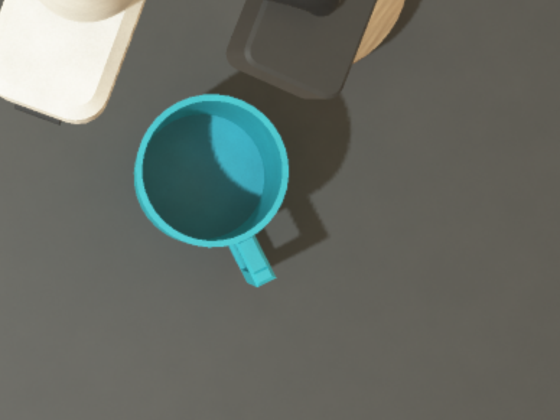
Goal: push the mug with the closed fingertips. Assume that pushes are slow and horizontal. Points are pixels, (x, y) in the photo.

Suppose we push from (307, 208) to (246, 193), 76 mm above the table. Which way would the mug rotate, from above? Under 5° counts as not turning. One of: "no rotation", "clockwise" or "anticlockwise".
no rotation
